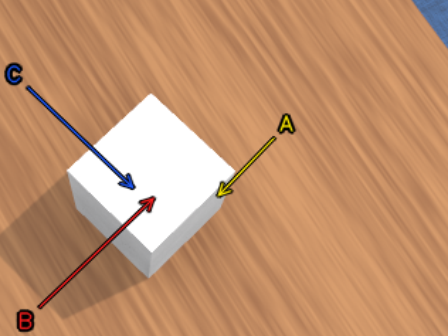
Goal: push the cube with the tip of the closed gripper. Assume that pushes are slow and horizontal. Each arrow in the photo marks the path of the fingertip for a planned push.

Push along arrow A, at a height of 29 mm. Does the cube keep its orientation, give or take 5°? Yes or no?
No
